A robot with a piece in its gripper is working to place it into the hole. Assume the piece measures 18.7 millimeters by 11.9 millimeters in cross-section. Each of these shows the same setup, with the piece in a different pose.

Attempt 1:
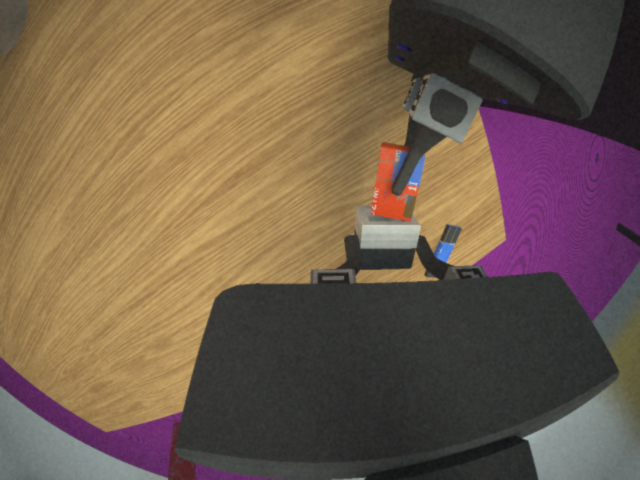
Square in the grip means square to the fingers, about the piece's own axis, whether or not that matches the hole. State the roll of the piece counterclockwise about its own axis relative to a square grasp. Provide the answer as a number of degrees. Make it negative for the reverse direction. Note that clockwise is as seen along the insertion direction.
-0.1
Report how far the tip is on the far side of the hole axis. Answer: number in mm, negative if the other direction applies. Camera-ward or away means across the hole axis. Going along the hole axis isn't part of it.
-6.6
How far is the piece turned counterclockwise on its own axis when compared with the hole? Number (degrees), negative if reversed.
-13.8
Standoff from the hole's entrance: 4.0 mm

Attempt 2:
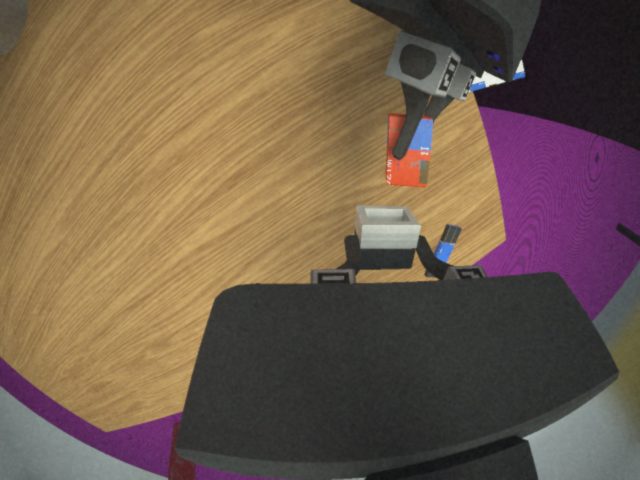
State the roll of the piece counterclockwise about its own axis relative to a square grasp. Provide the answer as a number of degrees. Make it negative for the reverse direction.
+27.9
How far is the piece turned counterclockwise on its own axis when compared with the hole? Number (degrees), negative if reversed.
-10.9
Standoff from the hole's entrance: 17.7 mm

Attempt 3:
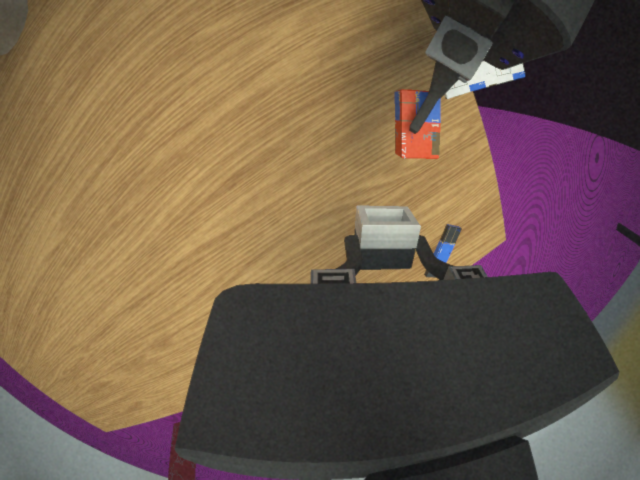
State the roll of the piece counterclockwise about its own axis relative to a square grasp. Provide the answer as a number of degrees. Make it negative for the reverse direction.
+28.0
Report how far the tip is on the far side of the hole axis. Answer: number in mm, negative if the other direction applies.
+8.3
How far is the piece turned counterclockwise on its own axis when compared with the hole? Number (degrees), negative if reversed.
-0.1
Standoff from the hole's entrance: 29.3 mm

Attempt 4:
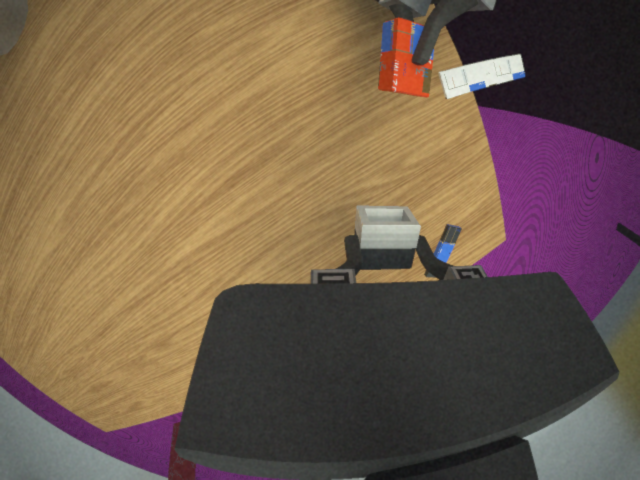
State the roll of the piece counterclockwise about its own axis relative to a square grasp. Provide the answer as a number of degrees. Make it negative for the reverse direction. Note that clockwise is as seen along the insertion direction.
-0.2
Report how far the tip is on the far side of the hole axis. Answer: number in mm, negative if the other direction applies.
-1.2
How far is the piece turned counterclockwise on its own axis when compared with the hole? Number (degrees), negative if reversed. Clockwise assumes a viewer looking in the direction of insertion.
+16.8
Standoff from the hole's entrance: 58.8 mm

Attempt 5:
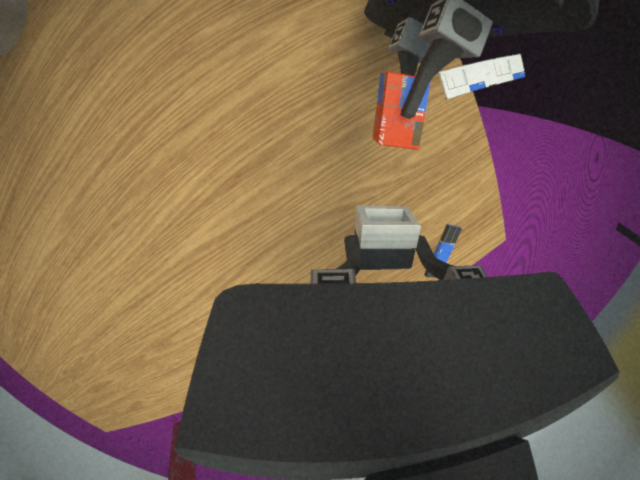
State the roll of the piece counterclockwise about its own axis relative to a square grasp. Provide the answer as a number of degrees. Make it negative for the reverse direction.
+0.1
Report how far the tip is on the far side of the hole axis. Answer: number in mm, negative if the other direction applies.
-0.2
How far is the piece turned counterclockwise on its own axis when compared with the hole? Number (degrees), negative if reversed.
+2.2
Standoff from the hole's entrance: 35.5 mm

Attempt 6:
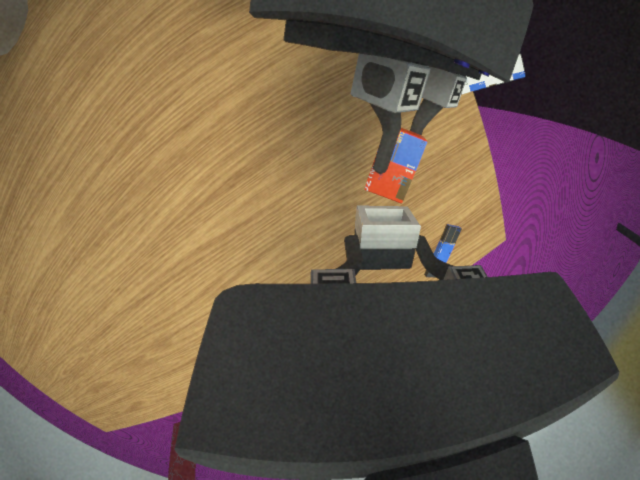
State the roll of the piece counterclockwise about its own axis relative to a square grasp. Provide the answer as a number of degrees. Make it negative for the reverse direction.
+28.8
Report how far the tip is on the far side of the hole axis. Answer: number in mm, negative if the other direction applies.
-0.9
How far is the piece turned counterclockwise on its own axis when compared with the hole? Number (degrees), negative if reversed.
-15.1
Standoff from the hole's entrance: 11.6 mm

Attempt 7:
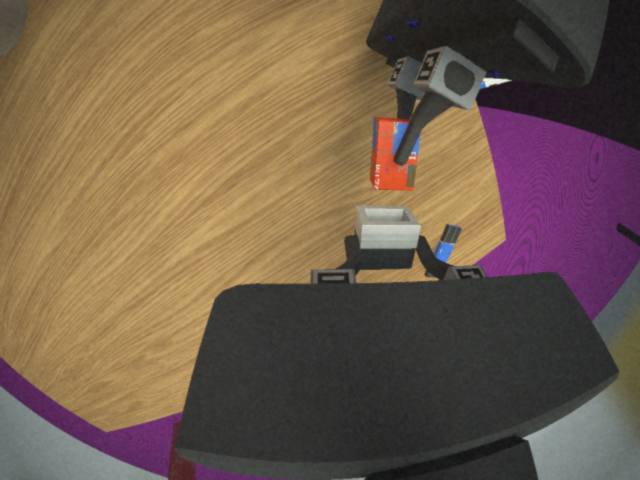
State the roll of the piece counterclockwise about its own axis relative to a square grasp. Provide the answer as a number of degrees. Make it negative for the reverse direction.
0.0
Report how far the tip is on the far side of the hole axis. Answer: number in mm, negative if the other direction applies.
0.0
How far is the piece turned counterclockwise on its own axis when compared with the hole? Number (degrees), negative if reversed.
0.0
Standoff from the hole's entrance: 15.2 mm

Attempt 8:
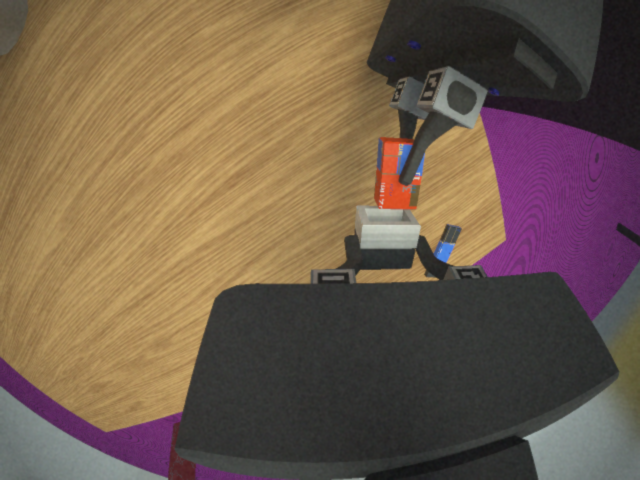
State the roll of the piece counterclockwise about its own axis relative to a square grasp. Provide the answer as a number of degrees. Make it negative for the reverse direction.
0.0
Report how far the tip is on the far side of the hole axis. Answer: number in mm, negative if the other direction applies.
-0.3
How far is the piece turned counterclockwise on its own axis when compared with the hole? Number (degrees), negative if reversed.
+0.3
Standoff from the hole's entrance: 6.1 mm
